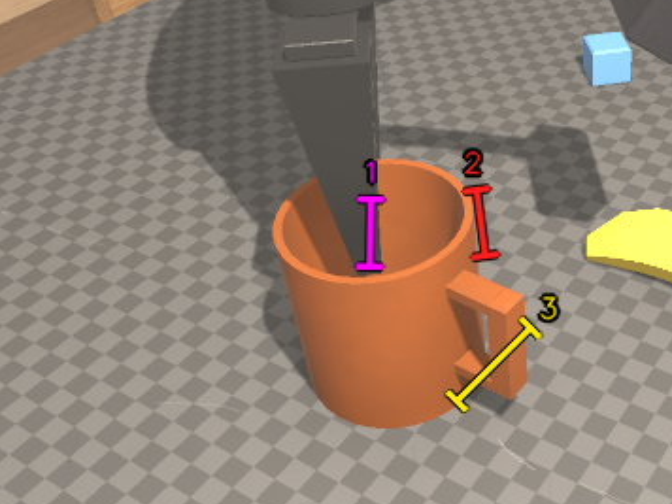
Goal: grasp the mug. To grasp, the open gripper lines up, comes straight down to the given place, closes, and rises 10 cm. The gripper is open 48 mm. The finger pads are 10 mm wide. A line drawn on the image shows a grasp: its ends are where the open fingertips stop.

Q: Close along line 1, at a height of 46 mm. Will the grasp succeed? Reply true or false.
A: true
